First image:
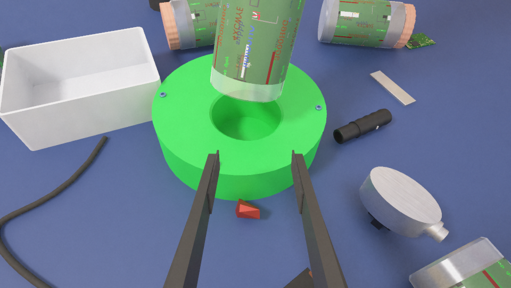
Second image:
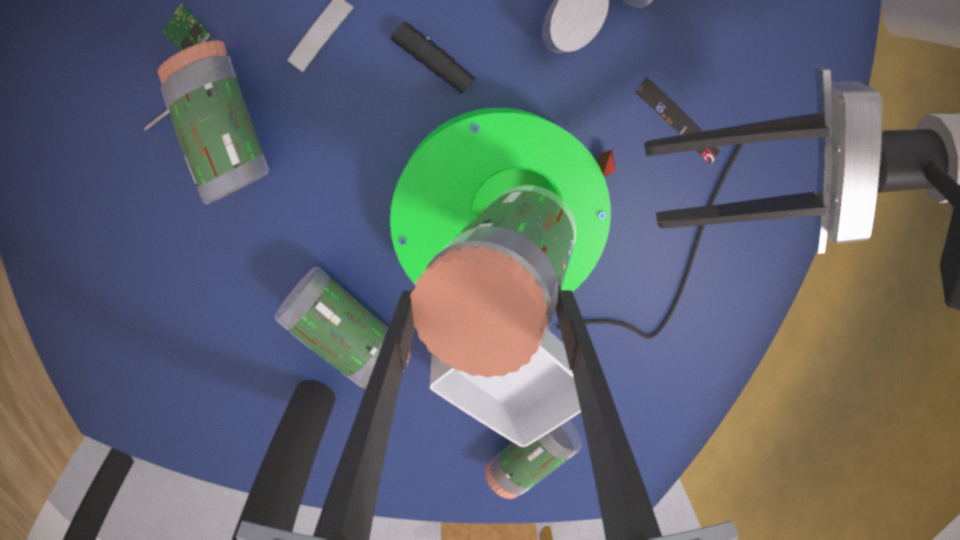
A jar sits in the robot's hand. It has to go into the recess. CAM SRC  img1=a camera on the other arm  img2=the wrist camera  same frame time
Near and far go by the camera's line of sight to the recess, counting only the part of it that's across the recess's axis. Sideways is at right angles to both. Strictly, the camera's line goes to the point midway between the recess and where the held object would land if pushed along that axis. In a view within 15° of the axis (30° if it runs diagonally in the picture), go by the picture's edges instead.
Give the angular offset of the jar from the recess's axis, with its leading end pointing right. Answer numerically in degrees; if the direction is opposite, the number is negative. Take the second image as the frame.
+18.8
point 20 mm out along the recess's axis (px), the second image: (521,222)
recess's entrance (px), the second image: (517,213)
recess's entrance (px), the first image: (246,111)
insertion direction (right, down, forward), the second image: [-0.07, -0.48, 0.88]
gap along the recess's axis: 0.032 m
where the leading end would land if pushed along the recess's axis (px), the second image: (523,213)
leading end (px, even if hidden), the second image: (530,229)
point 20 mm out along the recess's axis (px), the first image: (247,95)
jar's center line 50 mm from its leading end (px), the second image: (512,259)

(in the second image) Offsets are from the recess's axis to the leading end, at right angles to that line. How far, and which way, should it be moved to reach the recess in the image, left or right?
4 mm left
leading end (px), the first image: (245,87)

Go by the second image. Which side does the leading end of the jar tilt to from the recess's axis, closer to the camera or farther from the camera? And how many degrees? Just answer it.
farther, 11.0 deg

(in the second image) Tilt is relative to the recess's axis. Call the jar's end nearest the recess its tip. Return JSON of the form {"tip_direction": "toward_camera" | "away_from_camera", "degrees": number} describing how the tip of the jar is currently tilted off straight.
{"tip_direction": "away_from_camera", "degrees": 11.0}
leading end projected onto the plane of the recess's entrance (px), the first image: (245,114)

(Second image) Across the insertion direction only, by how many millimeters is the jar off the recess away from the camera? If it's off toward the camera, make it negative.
+2 mm

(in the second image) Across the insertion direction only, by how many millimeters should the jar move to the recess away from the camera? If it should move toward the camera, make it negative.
-2 mm
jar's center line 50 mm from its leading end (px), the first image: (257,25)
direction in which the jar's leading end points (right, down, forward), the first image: [-0.20, 0.83, 0.52]

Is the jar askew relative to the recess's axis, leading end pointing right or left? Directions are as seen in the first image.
left

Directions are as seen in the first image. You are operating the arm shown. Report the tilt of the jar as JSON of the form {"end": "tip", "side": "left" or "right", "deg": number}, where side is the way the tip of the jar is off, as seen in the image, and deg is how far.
{"end": "tip", "side": "left", "deg": 8.8}

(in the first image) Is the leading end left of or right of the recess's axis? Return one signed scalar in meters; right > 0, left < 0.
-0.001

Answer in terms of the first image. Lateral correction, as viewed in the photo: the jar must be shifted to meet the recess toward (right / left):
Right
